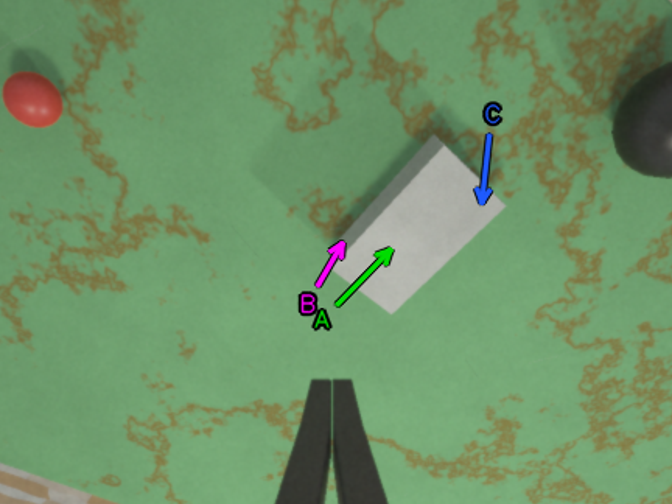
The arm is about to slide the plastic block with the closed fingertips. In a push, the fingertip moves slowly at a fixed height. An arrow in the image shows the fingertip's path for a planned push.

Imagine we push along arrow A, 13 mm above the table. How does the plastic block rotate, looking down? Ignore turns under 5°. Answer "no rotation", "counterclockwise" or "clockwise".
no rotation
